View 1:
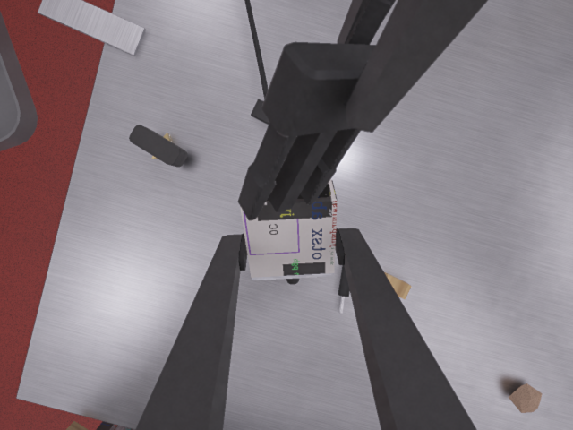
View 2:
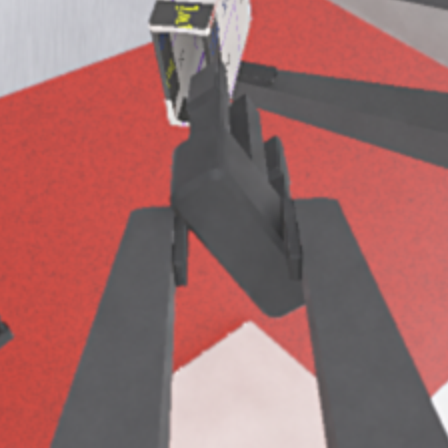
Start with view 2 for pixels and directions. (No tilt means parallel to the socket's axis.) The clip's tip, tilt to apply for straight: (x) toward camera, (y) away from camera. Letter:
x

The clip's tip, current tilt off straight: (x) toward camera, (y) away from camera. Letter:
y

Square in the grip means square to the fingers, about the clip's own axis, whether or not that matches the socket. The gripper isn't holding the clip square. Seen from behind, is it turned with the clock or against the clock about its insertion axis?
It's turned against the clock.

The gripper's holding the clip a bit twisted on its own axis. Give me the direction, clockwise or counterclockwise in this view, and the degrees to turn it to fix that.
Clockwise, 31.5°

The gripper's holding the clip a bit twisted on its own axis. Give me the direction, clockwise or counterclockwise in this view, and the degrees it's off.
Counterclockwise, 31.5°

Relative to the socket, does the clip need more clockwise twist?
Yes.

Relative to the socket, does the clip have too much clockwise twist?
No.

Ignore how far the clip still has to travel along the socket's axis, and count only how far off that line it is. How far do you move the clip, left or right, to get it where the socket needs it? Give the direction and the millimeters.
10.5 mm left

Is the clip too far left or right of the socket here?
right

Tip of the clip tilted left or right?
Left

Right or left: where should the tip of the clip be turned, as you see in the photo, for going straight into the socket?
right

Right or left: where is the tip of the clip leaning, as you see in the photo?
left
